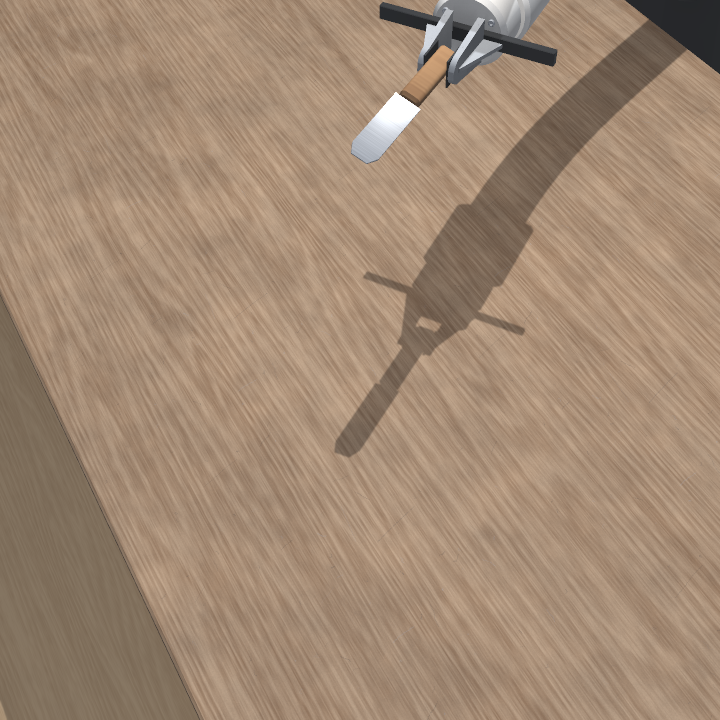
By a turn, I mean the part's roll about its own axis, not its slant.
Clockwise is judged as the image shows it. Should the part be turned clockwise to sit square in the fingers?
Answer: No

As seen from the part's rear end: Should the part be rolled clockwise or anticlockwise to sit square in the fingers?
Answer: Clockwise
